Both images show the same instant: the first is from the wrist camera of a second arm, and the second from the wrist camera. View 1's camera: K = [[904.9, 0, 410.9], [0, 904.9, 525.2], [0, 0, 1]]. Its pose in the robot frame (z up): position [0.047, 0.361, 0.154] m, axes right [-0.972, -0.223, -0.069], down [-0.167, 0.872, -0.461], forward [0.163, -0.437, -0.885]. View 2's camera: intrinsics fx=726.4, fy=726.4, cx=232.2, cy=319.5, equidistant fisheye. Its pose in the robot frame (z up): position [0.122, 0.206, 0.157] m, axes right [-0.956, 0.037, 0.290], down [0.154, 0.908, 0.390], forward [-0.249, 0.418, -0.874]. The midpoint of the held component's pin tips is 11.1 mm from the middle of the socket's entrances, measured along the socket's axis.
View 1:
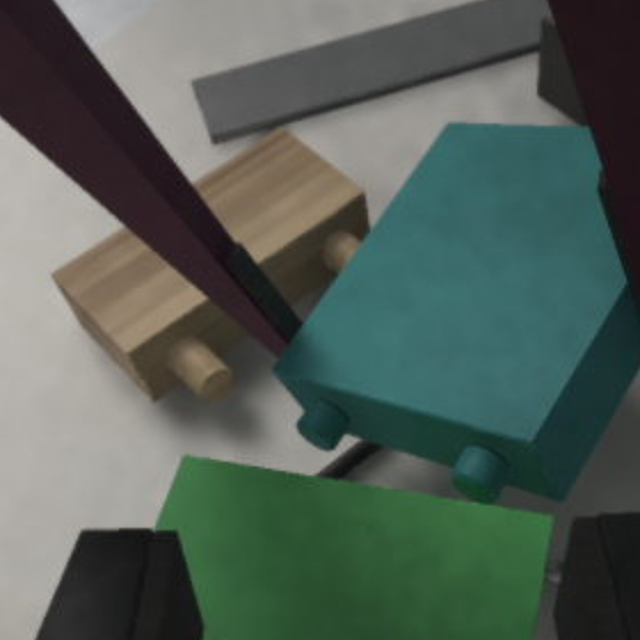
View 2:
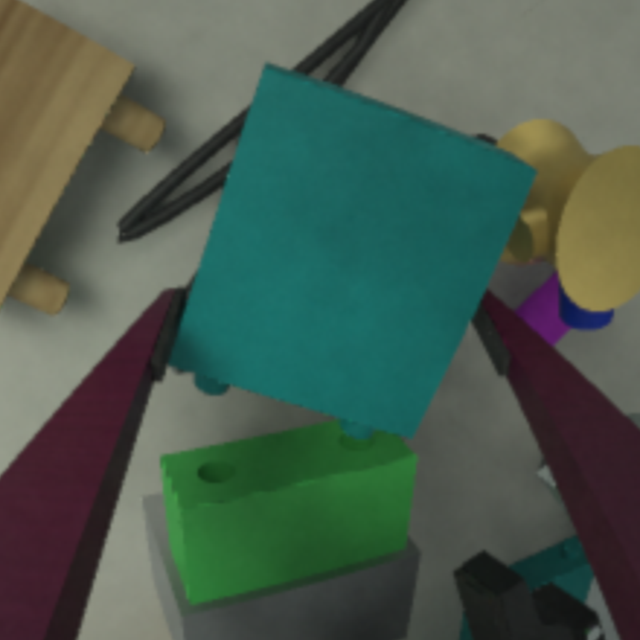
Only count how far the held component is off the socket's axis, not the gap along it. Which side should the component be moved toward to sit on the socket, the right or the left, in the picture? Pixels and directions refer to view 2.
right
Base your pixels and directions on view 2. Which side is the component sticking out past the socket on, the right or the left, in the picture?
left
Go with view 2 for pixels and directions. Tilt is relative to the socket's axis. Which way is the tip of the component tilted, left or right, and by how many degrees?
Left, 20 degrees
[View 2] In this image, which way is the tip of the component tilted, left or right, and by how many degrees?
Left, 20 degrees
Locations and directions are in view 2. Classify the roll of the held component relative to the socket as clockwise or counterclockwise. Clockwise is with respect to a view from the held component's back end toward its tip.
Clockwise
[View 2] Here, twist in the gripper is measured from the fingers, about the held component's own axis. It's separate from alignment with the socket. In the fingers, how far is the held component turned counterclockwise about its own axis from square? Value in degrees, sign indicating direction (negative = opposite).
1
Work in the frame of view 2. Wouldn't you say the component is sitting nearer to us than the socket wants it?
No
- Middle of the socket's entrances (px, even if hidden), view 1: (370,517)
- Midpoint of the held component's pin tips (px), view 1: (387,463)
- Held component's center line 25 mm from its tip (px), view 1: (464,343)
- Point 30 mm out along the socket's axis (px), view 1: (414,361)
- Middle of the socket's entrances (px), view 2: (288,456)
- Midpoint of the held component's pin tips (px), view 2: (283,409)
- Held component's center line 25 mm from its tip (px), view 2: (323,309)
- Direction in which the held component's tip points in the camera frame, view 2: [-0.30, 0.86, 0.41]
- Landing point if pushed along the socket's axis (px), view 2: (283,450)
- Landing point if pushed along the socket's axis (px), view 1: (370,523)
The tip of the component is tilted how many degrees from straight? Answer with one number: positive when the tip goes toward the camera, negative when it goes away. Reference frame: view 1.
-11°
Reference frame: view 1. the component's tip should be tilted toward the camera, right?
yes
